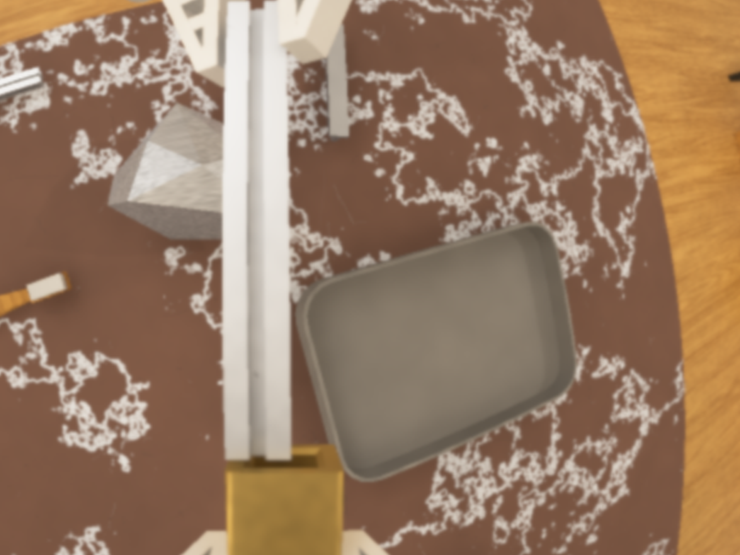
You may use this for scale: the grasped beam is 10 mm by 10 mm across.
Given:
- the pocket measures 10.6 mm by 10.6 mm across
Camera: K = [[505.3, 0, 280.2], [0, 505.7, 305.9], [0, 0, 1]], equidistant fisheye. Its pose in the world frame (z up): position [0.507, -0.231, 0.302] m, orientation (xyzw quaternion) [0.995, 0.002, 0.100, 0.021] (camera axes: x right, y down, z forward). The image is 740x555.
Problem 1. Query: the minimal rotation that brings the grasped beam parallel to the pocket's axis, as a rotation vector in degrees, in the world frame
[0, 0, 0]

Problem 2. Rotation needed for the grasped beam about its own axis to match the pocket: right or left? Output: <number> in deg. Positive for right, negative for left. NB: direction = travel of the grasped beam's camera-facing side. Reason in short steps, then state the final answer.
Across its tip, its midline runs from [229, 451] to [290, 451]
Matched to the pocket, that would run from [229, 451] to [290, 451]
So it's rolled about 0°
Answer: 0

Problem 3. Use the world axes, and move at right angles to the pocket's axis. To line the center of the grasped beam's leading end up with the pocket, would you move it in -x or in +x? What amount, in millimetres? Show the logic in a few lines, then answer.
Move right ≈ 4.0 mm, along [0.98, 0.01, 0.18]
Move away from the camera ≈ -0.1 mm, along [0.18, -0.07, -0.98]
x: 4.0 × 0.98 + -0.1 × 0.18 = 3.9 mm
Answer: +x, 3.9 mm

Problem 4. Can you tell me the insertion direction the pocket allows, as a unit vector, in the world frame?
[0.00, -1.00, 0.08]

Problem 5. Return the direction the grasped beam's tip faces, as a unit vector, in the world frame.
[0.00, -1.00, 0.08]

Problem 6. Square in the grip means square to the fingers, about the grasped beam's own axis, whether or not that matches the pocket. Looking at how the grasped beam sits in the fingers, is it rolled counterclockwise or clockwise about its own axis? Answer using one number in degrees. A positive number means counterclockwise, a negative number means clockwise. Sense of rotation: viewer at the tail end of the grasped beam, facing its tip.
30

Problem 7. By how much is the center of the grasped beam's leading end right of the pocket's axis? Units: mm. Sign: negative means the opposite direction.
-4.0

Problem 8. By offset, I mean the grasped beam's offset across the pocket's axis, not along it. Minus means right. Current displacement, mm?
4.0 mm

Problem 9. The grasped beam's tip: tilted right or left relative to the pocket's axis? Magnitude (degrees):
0 deg

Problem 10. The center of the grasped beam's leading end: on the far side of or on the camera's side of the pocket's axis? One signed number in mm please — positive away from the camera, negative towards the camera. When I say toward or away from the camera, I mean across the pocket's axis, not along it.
0.1

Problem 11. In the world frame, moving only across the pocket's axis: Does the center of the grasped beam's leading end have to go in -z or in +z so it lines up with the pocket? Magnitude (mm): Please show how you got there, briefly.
Move right ≈ 4.0 mm, along [0.98, 0.01, 0.18]
Move away from the camera ≈ -0.1 mm, along [0.18, -0.07, -0.98]
z: 4.0 × 0.18 + -0.1 × -0.98 = 0.8 mm
Answer: +z, 0.8 mm
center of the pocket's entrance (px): [284, 457]
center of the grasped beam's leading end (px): [259, 451]
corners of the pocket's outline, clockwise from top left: [254, 449], [315, 449], [319, 466], [249, 466]
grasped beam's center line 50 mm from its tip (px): [257, 146]
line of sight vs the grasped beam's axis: 75 deg
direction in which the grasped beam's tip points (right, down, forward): [0.01, 1.00, -0.03]
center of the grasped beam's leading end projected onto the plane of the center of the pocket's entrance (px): [259, 457]
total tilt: 0 deg
